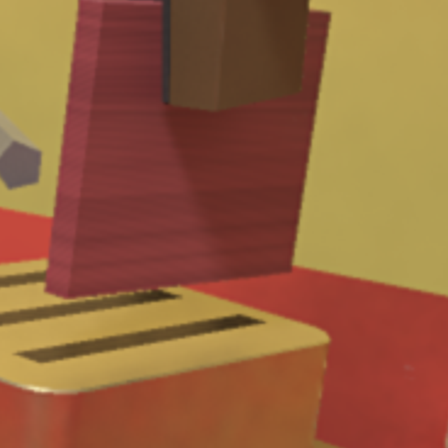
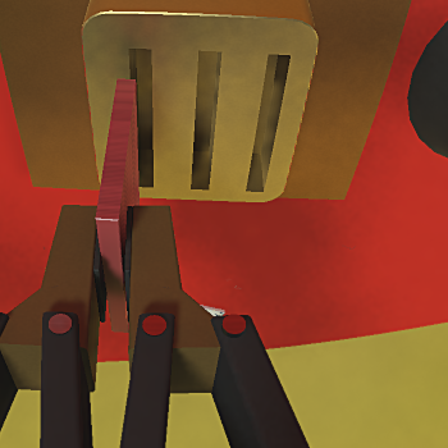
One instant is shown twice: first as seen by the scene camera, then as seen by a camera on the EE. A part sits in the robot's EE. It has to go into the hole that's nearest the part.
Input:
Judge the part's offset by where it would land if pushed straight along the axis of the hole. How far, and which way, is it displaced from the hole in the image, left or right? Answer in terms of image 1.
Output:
3 mm right
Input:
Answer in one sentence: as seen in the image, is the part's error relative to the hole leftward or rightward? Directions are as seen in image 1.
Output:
Its error is rightward.
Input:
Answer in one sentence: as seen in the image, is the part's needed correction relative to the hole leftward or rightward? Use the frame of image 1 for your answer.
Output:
Its needed correction is leftward.
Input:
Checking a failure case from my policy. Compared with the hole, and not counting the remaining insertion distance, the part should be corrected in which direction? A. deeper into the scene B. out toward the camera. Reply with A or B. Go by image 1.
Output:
A
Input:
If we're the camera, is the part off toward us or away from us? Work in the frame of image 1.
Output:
toward us
